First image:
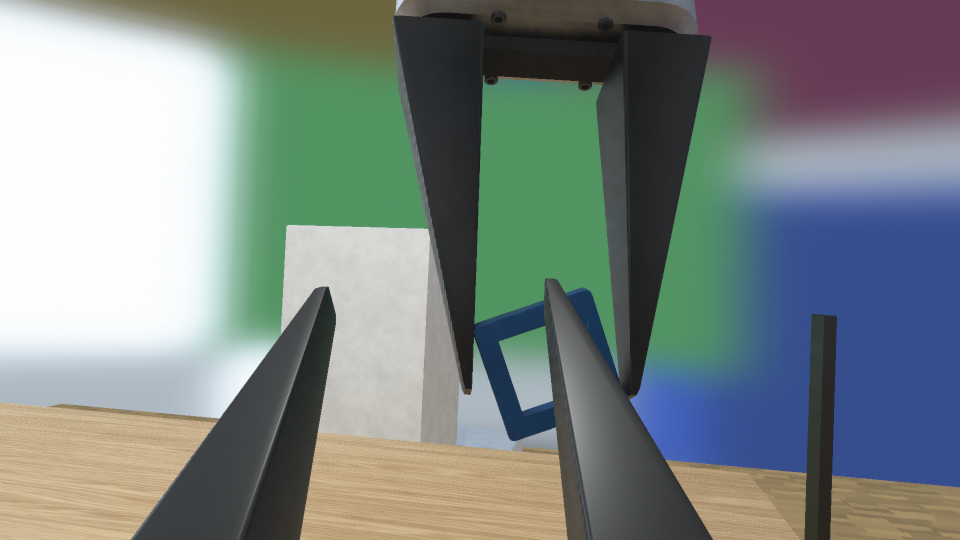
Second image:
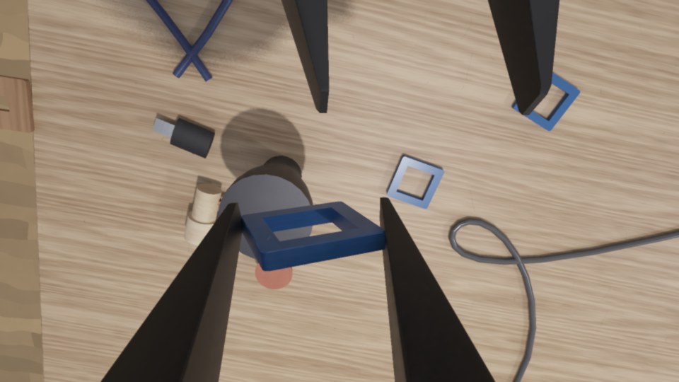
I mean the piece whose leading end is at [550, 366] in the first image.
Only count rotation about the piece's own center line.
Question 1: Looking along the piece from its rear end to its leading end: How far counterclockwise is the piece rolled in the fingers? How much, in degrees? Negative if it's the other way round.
-21.4
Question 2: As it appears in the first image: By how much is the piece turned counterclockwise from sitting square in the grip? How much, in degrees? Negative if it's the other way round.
21.4
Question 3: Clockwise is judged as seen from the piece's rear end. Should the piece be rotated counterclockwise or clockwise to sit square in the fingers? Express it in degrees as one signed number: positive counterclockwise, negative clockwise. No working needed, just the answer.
21.4
